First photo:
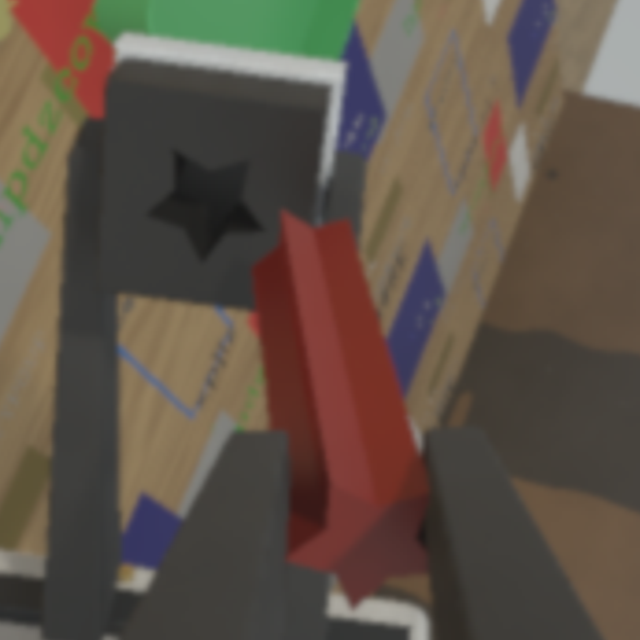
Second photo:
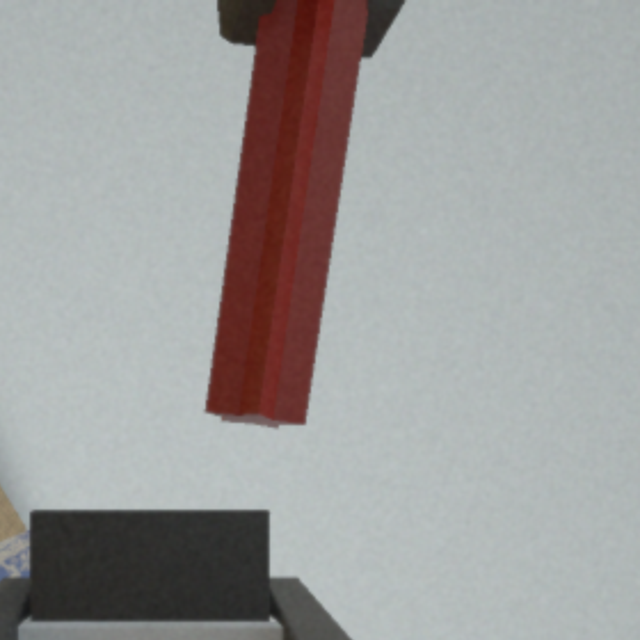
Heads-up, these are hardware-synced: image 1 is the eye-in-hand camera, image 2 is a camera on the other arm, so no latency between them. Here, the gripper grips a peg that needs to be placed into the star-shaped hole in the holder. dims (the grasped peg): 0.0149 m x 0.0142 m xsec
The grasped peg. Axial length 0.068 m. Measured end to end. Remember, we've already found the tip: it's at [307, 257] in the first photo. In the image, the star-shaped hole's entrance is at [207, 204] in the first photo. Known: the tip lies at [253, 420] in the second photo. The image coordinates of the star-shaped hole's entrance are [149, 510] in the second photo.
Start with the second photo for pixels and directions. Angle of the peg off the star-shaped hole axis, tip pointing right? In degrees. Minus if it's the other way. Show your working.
Tip at [253, 420]
50 mm back along its center line: [303, 71]
If it were straight, that would be at [256, 71]
The difference has a component of 47.6 px right
At about 7.02 px/mm, that's 47.6 / 7.02 = 6.8 mm
Its back end leans asin(6.8 / 50) = 8° that way, so its tip points left
Answer: -8
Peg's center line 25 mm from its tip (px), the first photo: [324, 337]
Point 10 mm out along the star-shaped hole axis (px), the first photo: [198, 227]
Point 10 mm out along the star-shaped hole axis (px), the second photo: [149, 444]
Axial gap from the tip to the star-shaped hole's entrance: 13.4 mm
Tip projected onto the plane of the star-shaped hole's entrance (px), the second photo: [252, 509]
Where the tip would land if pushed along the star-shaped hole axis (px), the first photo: [312, 224]
